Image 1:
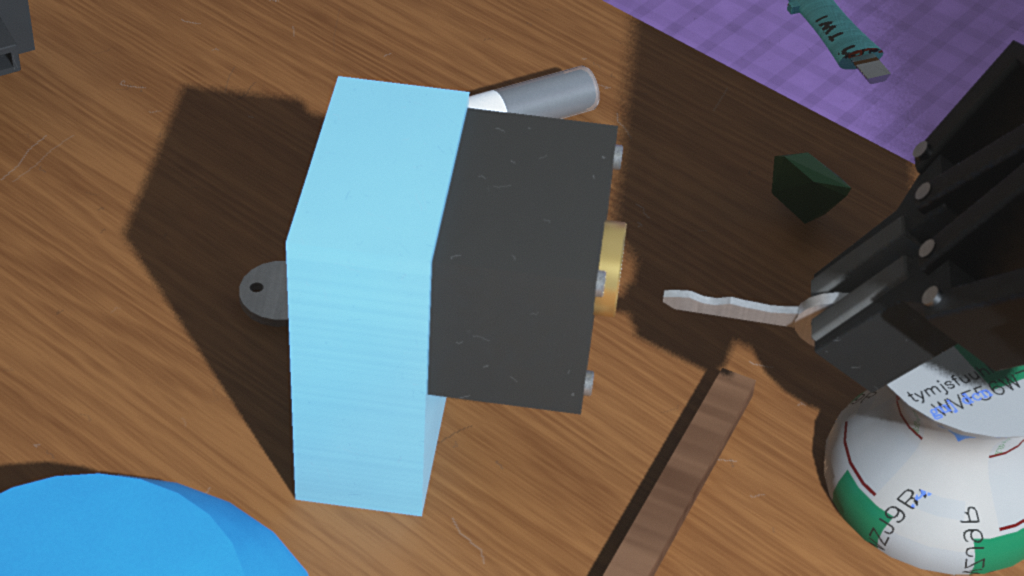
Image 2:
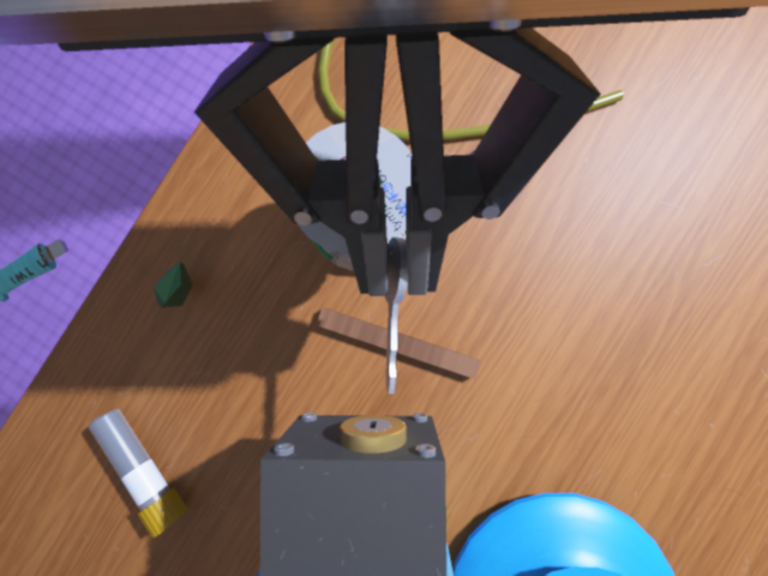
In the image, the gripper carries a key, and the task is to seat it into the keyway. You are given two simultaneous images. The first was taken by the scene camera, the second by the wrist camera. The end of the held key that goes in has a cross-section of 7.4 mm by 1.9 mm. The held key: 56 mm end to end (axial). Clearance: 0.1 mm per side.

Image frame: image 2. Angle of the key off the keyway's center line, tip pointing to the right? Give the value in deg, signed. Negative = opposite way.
-2.5
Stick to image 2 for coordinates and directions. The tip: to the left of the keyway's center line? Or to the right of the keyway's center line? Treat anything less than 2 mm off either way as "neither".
Right
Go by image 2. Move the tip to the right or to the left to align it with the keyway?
Left
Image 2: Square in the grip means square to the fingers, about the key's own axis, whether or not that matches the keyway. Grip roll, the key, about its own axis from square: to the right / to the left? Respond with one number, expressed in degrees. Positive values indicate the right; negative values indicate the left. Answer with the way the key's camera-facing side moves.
16.4
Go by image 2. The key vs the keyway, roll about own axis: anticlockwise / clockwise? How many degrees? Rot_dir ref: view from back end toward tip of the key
16.4° anticlockwise
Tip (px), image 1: (663, 296)
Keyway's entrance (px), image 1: (620, 270)
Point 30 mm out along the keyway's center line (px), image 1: (745, 285)
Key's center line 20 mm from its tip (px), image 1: (747, 308)
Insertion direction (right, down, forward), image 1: [-0.99, -0.13, 0.05]
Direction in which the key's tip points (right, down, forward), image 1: [-0.98, -0.15, 0.09]
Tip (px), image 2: (390, 392)
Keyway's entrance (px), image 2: (373, 424)
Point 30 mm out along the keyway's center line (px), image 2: (372, 339)
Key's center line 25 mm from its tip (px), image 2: (392, 322)
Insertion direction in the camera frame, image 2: [0.01, 1.00, -0.04]
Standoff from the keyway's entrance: 1.09 cm
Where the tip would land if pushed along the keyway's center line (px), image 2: (390, 423)
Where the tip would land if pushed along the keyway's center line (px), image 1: (618, 290)
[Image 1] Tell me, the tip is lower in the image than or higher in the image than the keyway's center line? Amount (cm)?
0.49 cm lower
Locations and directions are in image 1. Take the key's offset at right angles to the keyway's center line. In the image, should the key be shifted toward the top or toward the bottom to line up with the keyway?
Toward the top
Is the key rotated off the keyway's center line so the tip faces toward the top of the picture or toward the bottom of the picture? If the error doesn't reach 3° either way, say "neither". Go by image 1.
neither
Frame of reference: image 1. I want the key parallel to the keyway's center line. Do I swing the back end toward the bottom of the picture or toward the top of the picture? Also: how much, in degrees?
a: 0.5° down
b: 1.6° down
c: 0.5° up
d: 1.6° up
d
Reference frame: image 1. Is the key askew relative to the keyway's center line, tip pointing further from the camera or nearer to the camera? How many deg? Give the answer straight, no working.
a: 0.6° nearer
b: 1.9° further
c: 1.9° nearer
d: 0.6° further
b
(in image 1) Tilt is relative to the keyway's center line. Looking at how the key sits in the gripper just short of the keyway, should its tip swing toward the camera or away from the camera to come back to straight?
Its tip should swing 1.9° toward the camera.
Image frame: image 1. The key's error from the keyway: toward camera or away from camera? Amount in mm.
Toward camera, 3.9 mm.
